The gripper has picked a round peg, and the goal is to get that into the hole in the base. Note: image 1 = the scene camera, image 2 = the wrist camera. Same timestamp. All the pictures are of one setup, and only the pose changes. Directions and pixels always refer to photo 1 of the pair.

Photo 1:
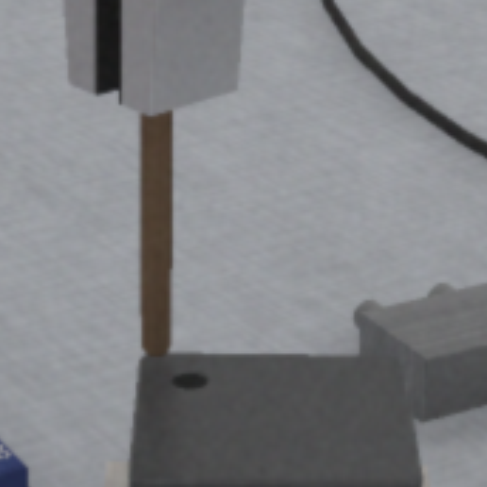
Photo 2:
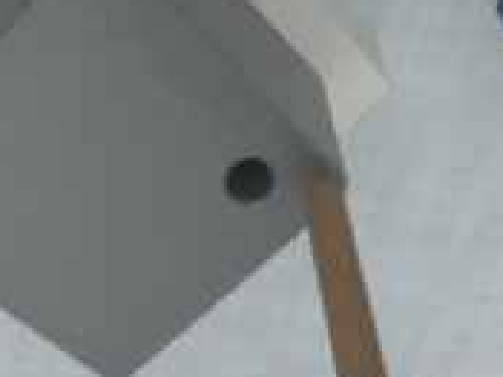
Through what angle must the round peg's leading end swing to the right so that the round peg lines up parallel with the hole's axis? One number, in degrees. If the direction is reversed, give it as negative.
0.0

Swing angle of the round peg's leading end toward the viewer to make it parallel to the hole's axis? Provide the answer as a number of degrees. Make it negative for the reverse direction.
0.0

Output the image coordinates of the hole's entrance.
(189,379)

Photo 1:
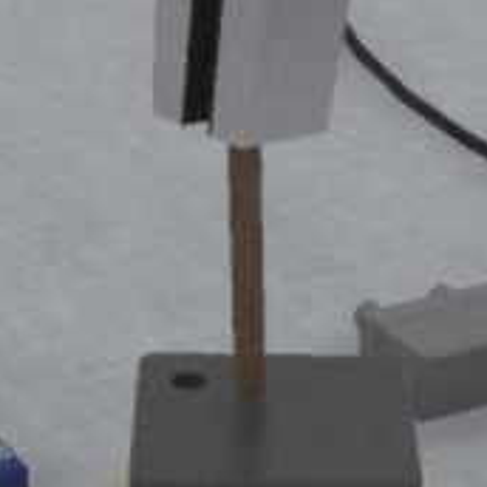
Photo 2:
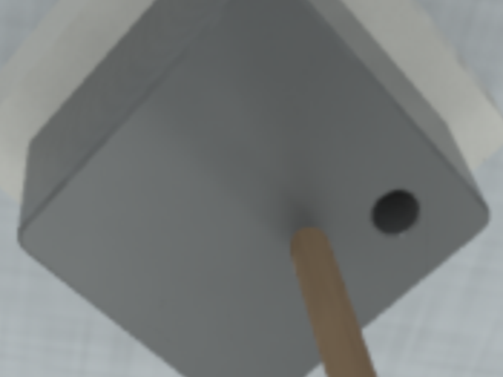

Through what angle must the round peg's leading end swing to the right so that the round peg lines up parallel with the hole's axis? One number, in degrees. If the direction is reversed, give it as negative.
-2.5

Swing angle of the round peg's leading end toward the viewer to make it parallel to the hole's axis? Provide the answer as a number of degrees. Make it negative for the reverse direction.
0.6

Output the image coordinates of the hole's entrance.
(189,379)

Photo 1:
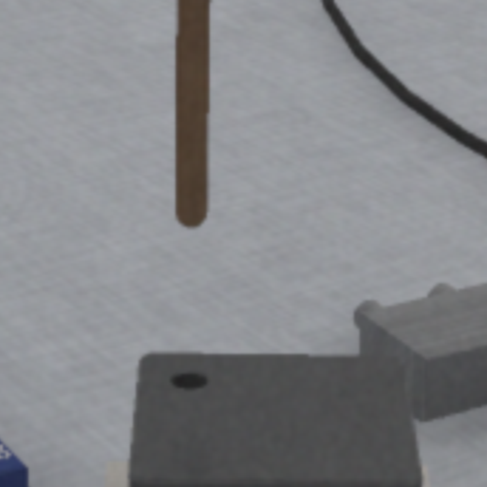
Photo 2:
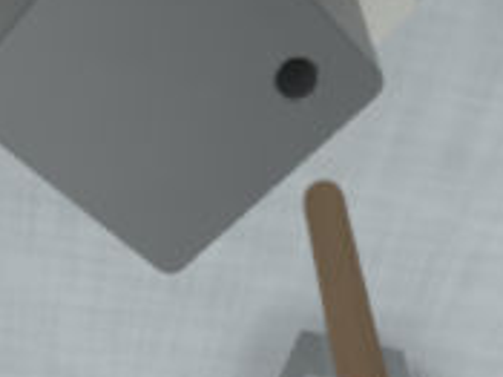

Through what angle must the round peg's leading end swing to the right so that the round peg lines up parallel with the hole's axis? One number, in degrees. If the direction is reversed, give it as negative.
0.0

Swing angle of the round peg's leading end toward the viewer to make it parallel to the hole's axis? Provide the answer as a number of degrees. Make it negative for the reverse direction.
0.0

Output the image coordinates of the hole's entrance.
(189,379)

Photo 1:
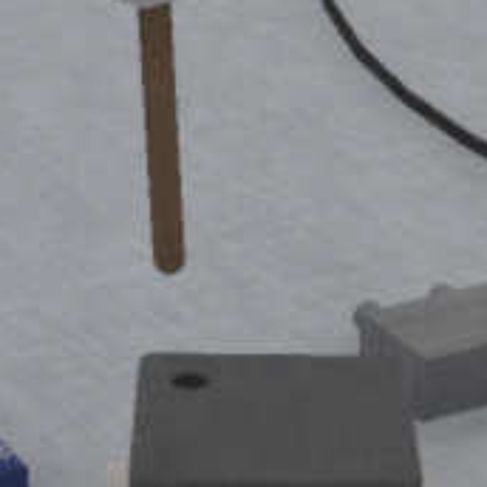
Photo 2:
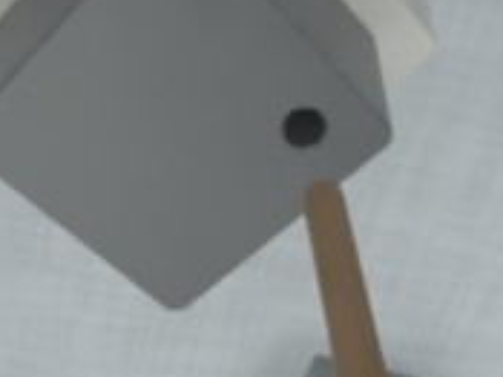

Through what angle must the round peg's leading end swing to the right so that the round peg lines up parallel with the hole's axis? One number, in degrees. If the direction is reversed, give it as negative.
-3.4

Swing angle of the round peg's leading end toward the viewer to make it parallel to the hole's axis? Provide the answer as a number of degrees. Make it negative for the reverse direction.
-1.1

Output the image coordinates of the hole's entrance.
(189,379)

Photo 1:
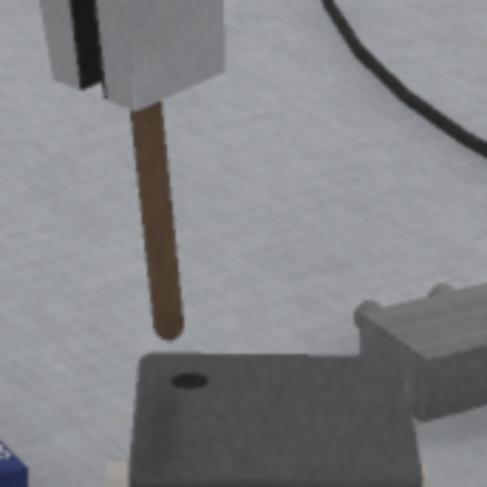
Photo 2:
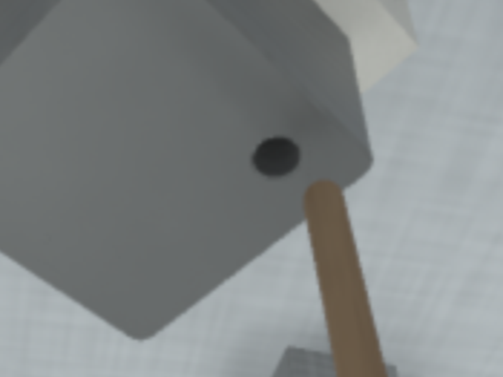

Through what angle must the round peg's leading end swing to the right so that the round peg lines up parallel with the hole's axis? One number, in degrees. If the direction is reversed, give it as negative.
-5.3

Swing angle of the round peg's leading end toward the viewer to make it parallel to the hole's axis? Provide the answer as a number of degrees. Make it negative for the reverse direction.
4.5

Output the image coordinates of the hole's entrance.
(189,379)
